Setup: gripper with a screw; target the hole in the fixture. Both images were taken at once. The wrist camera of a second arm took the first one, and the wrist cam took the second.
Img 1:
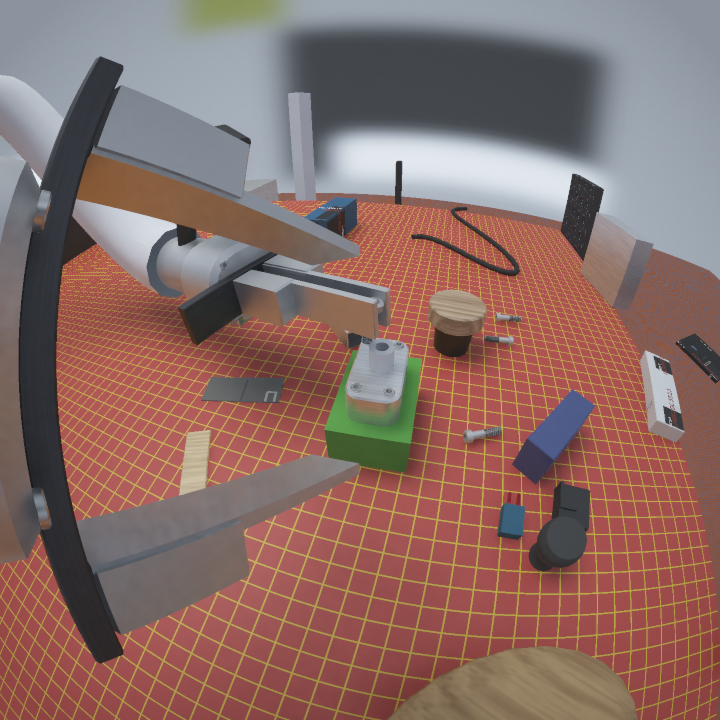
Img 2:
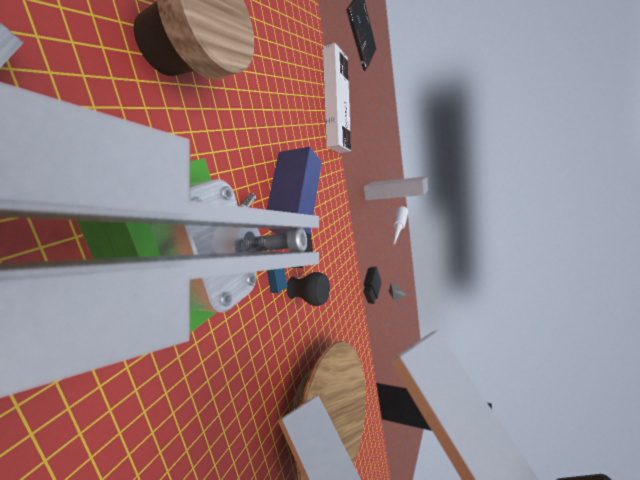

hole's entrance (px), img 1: x=381, y=346
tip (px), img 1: x=366, y=341
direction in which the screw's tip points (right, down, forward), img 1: [-0.16, 0.73, 0.67]
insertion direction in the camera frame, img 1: [0.01, 0.76, 0.65]
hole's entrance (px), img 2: x=249, y=240
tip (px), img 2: x=237, y=246
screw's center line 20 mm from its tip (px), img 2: x=294, y=240
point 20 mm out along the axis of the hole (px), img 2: x=299, y=239
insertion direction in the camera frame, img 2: [-0.88, 0.03, 0.47]
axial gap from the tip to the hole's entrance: 1.0 mm
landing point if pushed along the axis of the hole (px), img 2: x=234, y=246
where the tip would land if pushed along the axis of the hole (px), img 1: x=366, y=343
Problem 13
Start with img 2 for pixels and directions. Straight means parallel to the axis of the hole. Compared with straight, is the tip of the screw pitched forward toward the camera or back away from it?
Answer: The tip is pitched forward toward the camera.
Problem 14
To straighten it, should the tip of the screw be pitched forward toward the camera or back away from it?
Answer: The tip should be pitched back away from the camera.
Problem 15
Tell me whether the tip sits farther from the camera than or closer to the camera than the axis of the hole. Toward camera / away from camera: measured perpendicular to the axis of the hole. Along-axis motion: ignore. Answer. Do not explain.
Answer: closer
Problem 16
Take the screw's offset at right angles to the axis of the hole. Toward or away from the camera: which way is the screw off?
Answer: Toward the camera
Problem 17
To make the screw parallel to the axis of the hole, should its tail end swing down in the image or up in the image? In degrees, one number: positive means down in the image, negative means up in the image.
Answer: +4
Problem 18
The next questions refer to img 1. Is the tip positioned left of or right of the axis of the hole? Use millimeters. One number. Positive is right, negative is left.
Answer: -7.3
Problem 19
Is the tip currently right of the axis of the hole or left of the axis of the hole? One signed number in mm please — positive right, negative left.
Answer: -7.3
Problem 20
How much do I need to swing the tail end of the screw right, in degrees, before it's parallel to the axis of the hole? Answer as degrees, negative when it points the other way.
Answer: -10
